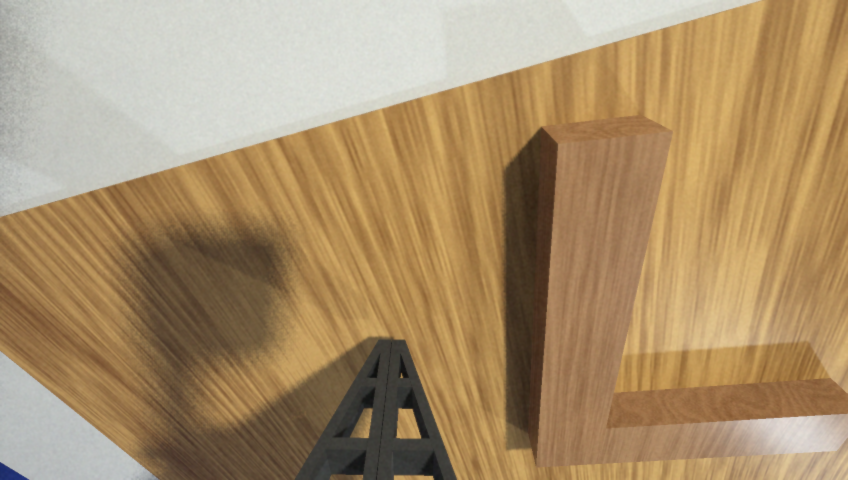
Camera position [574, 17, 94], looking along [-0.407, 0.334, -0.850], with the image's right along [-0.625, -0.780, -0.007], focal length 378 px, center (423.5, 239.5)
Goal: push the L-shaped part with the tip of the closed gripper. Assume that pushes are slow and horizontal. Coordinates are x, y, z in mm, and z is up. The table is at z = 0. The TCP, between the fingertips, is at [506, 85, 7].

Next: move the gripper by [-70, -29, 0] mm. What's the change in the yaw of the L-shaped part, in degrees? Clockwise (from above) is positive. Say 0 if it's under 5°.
-11

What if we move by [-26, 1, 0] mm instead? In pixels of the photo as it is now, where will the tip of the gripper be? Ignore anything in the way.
[438, 390]
